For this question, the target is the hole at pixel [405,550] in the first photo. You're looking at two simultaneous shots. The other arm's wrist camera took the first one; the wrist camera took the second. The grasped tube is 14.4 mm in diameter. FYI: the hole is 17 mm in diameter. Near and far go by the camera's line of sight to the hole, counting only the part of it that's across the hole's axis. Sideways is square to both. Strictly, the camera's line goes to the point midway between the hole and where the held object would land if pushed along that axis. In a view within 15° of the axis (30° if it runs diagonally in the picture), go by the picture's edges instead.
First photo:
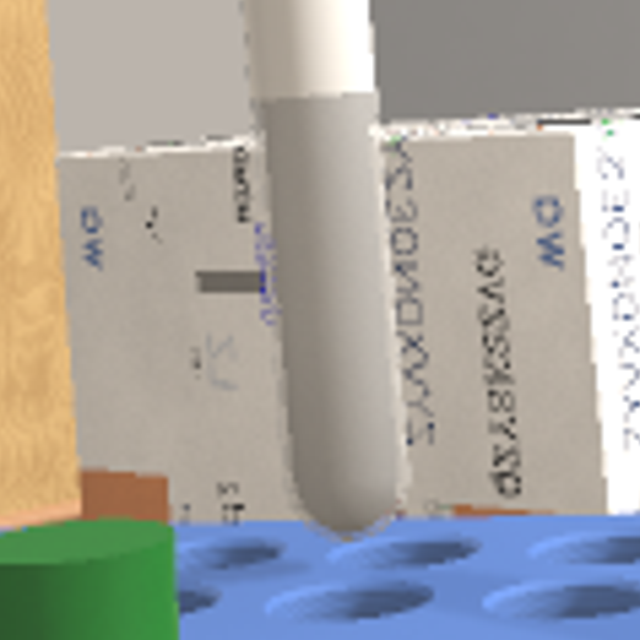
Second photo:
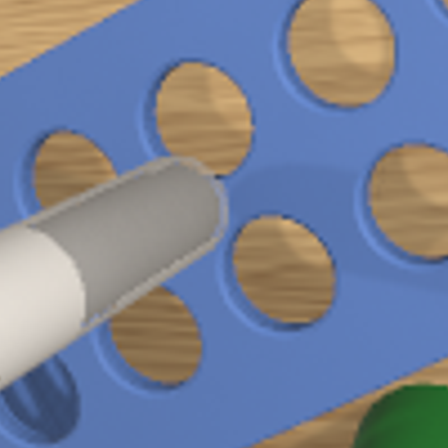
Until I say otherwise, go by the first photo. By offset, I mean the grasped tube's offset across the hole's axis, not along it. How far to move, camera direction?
7.8 mm away from the camera.
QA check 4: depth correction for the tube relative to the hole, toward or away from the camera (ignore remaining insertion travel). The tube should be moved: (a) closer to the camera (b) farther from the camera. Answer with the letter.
b
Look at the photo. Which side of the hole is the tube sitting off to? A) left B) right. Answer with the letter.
A
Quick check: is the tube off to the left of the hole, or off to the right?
It's off to the left.
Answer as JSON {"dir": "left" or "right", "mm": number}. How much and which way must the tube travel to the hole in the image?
{"dir": "right", "mm": 6.1}
